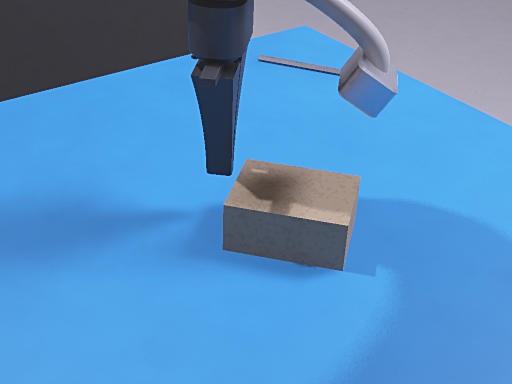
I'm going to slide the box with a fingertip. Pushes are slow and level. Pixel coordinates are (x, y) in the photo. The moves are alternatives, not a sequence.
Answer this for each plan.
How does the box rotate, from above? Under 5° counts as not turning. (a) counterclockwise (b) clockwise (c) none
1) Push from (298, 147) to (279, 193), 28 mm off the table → a
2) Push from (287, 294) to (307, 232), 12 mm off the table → a
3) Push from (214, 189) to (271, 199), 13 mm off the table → b
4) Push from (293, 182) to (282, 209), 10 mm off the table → a
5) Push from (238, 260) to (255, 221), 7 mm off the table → b
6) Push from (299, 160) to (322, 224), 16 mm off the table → b
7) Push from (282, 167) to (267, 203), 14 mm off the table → a
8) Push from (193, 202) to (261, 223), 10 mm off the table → a
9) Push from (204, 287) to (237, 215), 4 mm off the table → b
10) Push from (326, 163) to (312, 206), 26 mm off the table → b
